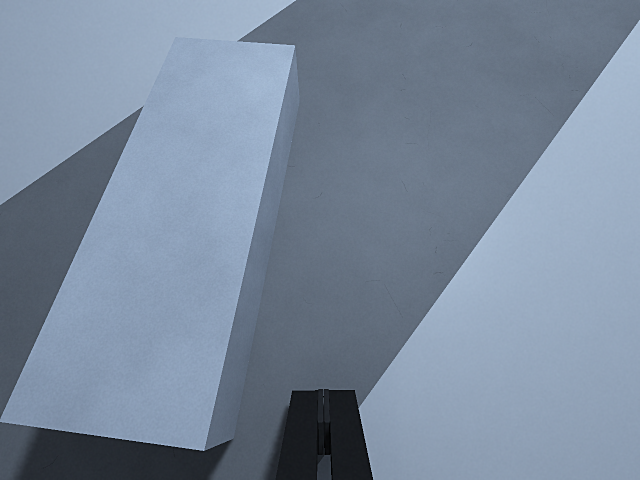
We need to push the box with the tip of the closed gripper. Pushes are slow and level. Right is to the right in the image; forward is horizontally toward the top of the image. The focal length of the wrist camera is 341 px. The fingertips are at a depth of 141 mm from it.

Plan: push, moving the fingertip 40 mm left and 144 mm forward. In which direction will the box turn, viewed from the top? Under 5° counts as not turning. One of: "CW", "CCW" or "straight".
CCW

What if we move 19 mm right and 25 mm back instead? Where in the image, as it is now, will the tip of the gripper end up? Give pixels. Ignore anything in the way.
(372, 474)
